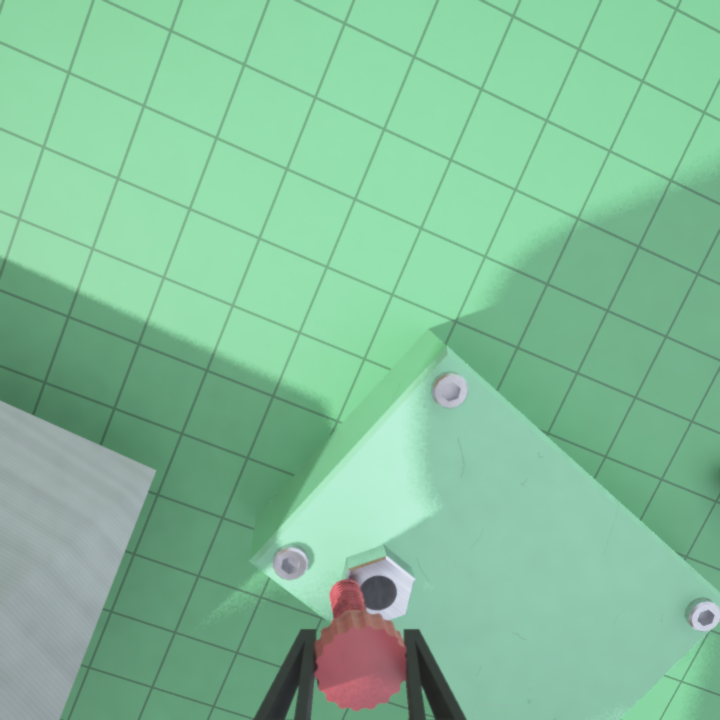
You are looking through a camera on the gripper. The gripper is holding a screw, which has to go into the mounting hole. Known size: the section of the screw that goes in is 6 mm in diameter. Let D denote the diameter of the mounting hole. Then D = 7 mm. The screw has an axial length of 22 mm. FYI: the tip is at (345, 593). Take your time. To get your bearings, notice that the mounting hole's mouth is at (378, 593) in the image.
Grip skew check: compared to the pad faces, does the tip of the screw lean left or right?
Left

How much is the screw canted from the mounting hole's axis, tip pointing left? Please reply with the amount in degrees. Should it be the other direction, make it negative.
3

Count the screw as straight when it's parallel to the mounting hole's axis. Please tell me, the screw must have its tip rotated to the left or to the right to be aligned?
To the right.

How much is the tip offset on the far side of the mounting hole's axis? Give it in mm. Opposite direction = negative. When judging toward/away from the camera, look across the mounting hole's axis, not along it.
-1

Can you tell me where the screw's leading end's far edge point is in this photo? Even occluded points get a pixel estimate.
(347, 607)

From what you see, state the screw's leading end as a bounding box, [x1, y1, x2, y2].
[329, 578, 361, 607]

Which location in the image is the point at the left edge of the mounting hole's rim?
(359, 596)

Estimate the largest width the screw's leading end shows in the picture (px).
32

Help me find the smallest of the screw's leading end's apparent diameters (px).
28

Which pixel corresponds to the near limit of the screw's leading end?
(343, 578)

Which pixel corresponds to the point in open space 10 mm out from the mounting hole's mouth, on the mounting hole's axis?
(384, 624)

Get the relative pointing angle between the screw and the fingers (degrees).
8

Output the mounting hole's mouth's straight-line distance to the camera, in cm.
13.6 cm

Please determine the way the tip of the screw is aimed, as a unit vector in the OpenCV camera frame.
[-0.13, -0.20, 0.97]

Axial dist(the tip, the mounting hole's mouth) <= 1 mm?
Yes

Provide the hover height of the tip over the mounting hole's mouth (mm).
0

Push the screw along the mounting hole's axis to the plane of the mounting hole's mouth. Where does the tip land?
(345, 592)

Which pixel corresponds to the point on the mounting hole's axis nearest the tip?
(378, 593)
